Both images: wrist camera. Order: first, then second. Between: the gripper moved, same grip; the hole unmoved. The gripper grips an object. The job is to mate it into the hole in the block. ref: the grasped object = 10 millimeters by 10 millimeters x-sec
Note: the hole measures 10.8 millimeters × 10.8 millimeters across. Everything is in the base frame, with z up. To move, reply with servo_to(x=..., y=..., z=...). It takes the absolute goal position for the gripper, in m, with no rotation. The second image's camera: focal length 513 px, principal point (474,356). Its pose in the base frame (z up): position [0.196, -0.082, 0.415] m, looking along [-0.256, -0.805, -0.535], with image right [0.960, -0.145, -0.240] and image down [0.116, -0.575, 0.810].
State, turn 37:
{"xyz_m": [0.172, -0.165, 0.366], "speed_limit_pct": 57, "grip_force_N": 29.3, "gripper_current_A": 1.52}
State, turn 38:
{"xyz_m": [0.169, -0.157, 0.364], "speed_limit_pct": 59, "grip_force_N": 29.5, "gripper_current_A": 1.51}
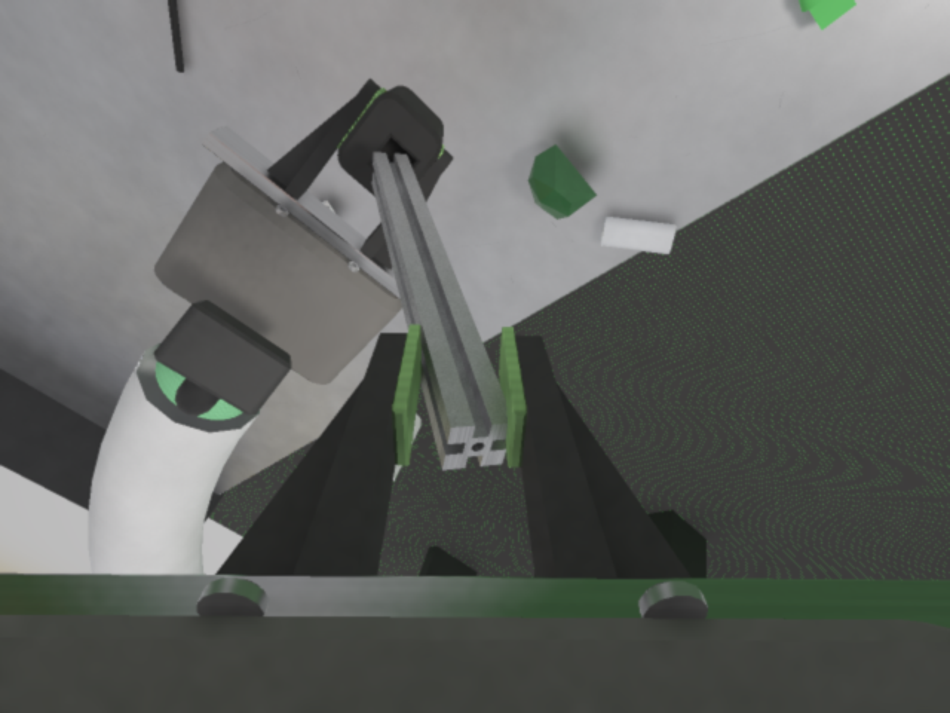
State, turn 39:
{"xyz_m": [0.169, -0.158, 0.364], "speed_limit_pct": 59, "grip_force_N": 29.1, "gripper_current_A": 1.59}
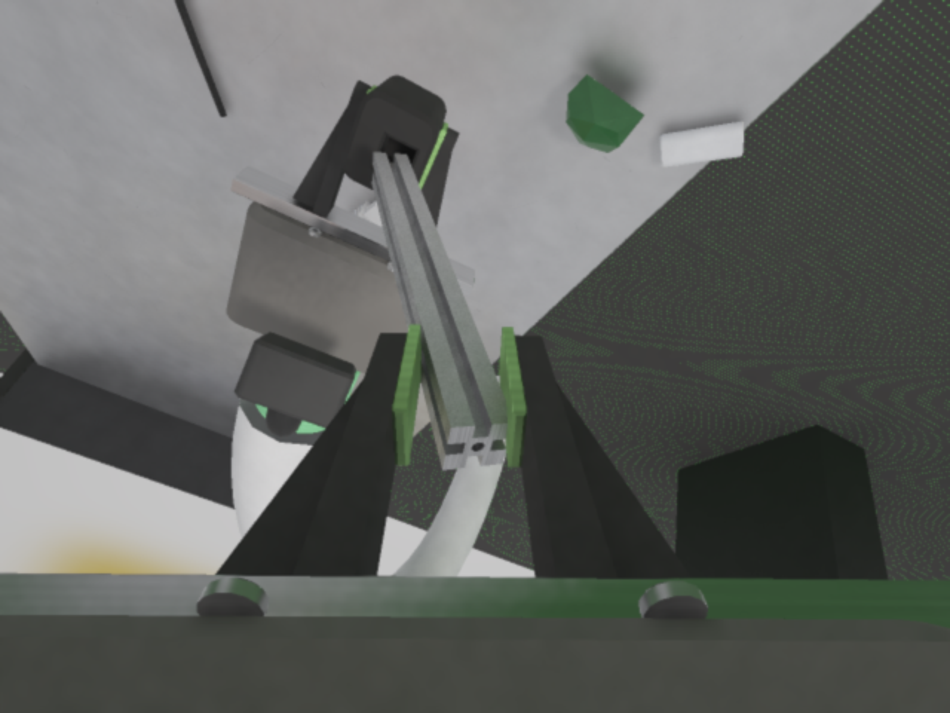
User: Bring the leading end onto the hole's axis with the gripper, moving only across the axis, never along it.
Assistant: servo_to(x=0.169, y=-0.158, z=0.364)

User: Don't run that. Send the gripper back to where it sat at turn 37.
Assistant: servo_to(x=0.172, y=-0.165, z=0.366)

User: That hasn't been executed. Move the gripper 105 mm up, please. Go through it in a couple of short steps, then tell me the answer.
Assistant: Now at [0.169, -0.158, 0.364]
Move by [0.000, 0.000, 0.105]
x: 0.169 + 0.000 = 0.169
y: -0.158 + 0.000 = -0.158
z: 0.364 + 0.105 = 0.469
Final answer: servo_to(x=0.169, y=-0.158, z=0.469)
